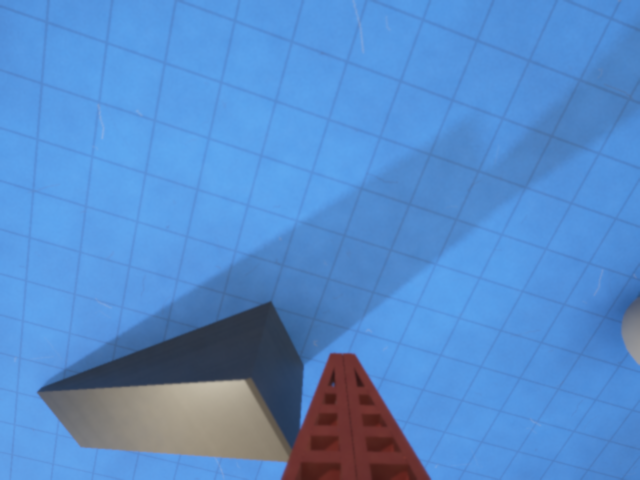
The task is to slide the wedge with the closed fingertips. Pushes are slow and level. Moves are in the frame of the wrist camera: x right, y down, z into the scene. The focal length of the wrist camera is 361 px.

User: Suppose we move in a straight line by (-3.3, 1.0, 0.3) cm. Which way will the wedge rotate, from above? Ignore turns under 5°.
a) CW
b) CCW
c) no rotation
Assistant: c
